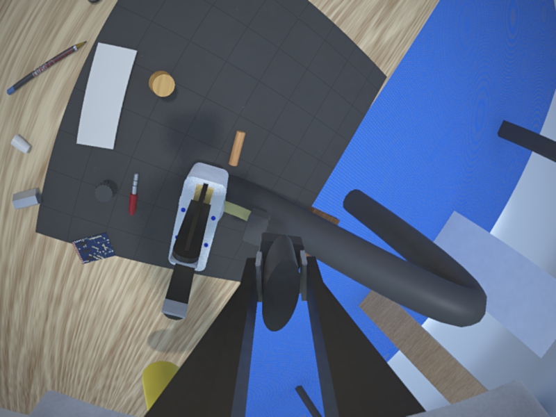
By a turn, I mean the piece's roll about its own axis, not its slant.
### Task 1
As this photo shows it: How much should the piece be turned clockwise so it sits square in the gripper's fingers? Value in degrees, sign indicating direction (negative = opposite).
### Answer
-11
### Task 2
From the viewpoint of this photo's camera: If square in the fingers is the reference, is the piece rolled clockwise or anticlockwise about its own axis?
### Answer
Clockwise
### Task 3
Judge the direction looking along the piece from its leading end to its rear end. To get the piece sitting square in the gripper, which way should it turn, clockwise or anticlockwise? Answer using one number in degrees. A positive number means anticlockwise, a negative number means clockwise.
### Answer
-11
